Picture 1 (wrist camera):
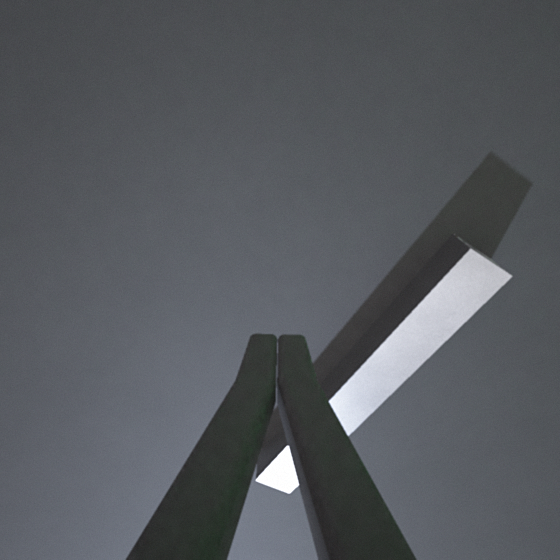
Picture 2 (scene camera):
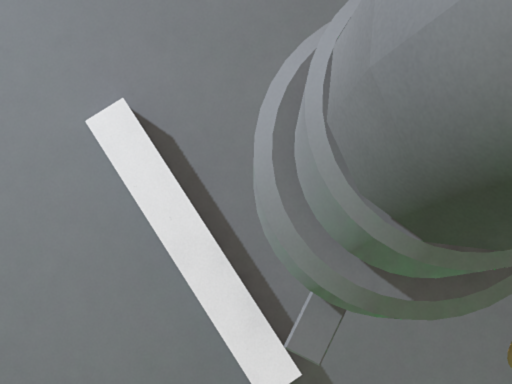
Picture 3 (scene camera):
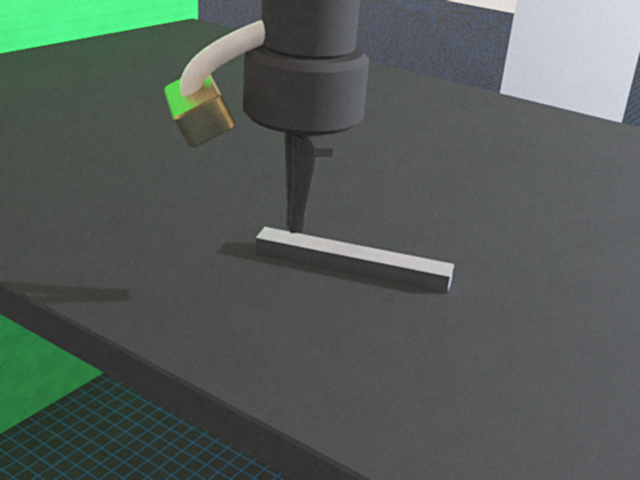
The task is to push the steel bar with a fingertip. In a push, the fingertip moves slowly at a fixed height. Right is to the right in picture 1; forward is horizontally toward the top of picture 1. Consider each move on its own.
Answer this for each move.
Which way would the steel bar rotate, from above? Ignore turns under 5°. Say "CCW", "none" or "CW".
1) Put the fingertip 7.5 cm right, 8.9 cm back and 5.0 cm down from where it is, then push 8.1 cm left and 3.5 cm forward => CW
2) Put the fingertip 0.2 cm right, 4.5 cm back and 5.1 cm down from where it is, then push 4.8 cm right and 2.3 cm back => CCW
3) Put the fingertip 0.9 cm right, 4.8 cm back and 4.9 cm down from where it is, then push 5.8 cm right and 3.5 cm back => CCW
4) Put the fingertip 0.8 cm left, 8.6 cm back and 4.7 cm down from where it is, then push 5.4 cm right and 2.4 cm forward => CCW
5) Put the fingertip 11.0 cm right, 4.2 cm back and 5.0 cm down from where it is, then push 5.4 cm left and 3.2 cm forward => CCW
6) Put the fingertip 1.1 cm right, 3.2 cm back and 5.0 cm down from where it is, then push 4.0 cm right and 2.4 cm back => CW
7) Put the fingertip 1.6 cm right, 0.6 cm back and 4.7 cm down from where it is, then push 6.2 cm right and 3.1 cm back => CW
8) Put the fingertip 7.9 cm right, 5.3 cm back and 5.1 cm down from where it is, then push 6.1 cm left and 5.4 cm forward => CCW
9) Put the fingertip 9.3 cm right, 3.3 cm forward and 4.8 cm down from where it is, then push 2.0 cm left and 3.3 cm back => none
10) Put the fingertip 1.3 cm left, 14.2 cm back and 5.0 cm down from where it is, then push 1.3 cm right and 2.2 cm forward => none
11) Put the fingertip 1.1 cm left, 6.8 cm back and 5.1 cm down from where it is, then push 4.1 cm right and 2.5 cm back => CCW
